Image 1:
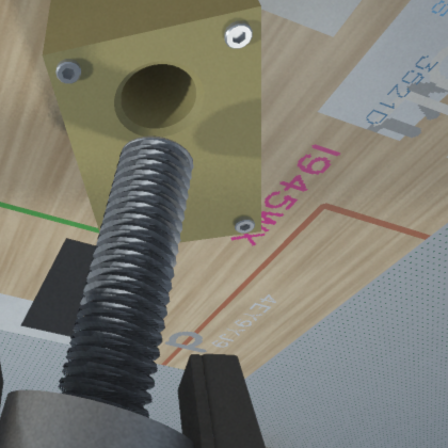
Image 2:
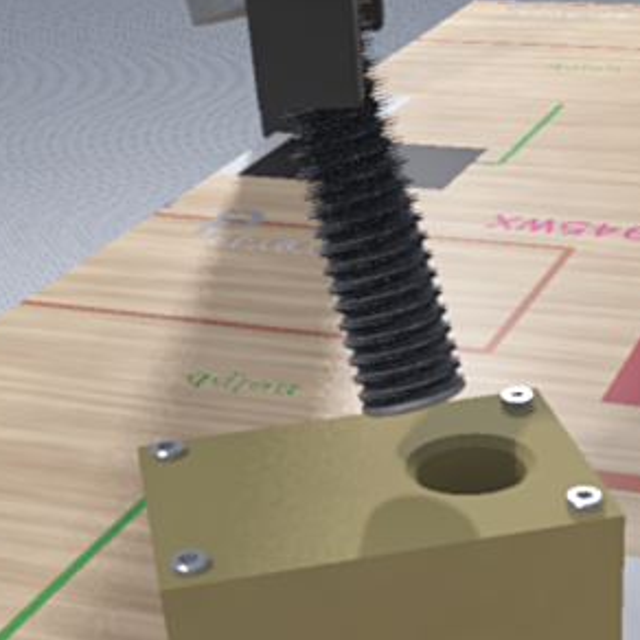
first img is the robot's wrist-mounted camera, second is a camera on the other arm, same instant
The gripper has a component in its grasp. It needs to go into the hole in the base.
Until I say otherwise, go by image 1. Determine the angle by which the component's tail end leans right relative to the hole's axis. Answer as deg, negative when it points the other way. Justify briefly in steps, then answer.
Tip at [156, 159]
50 mm back along its center line: [117, 336]
If it were straight, that would be at [175, 320]
The difference has a component of 61.9 px left
At about 4.83 px/mm, that's 61.9 / 4.83 = 12.8 mm
Its tail end leans asin(12.8 / 50) = 15° that way, so its tip points right
Answer: -15
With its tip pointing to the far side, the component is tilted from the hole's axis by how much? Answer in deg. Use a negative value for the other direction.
-10
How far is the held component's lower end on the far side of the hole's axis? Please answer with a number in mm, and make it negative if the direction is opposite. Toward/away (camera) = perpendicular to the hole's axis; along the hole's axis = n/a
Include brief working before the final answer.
Image 1: tip at [156, 159], hole at [158, 101]
Image 2: tip at [414, 400], hole at [470, 463]
Let g be the gap along the axis, d the offset away from image 1's camera, and s the offset to the right in image 1
s ≈ -2.4 mm
In image 1 it looks 14.7 mm out along the axis: 0.56 g + 0.83 d + 0.01 s = 14.7
In image 2 it looks 11.5 mm out along the axis: 0.88 g - 0.09 d - 0.46 s = 11.5
Solving: g = 12.7 mm, d = 9.1 mm
Answer: 9.1
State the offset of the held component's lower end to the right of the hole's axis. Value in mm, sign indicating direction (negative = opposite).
-2.4
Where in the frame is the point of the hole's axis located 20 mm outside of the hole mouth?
[165, 148]
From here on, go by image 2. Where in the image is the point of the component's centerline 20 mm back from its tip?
[385, 289]
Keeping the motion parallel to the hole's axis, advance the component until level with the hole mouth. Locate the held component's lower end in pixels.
[418, 464]
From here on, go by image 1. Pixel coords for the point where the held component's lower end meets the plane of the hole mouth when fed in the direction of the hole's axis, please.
[153, 130]
